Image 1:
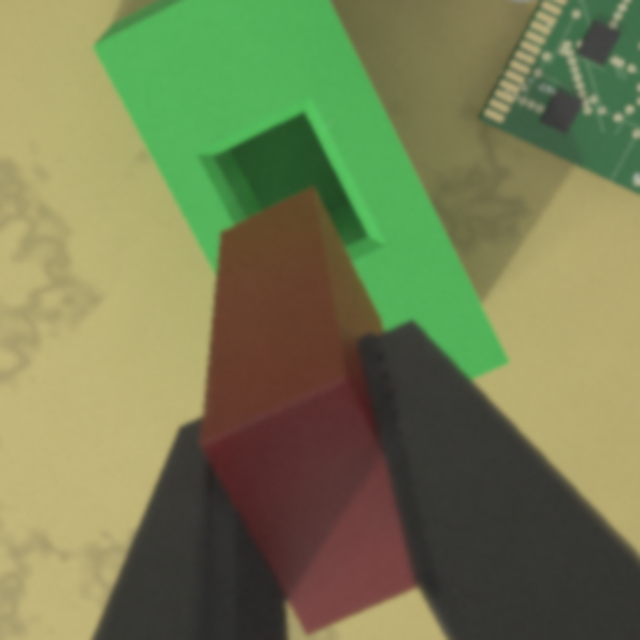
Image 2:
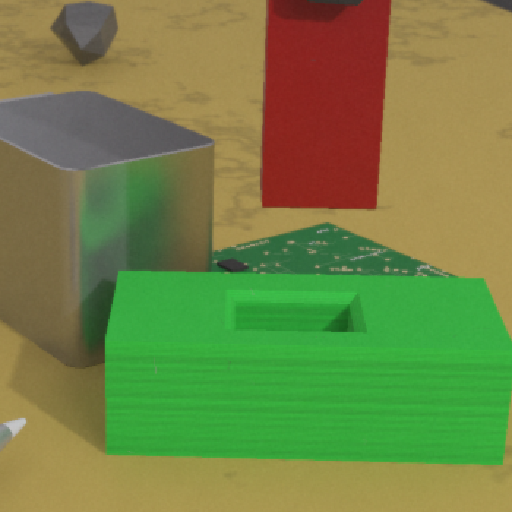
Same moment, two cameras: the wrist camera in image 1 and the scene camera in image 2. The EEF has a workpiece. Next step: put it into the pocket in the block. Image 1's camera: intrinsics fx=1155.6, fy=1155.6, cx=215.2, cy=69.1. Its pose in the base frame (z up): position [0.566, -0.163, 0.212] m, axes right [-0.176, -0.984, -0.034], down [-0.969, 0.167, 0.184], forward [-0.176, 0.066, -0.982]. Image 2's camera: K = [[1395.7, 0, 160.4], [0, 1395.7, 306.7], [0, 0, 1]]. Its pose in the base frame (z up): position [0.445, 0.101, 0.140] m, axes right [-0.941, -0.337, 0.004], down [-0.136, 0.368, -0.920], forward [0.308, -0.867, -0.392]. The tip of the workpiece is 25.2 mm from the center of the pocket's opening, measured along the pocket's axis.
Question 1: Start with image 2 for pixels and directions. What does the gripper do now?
Move the workpiece 0.0035 m to the left and 0.0008 m away from the viewer. Then push it straight in.
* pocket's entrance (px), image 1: (291, 199)
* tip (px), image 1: (300, 274)
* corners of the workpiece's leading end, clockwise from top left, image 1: (219, 231), (313, 186), (381, 317), (288, 360)
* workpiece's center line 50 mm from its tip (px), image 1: (319, 447)
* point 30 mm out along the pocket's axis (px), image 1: (298, 262)
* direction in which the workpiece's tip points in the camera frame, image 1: [0.03, -0.18, 0.98]
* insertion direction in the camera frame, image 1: [0.03, -0.18, 0.98]
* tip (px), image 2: (316, 196)
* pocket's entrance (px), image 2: (294, 310)
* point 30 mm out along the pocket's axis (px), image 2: (300, 172)
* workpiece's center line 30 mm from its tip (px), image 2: (324, 48)
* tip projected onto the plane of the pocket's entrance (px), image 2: (311, 312)
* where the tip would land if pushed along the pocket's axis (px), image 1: (295, 220)
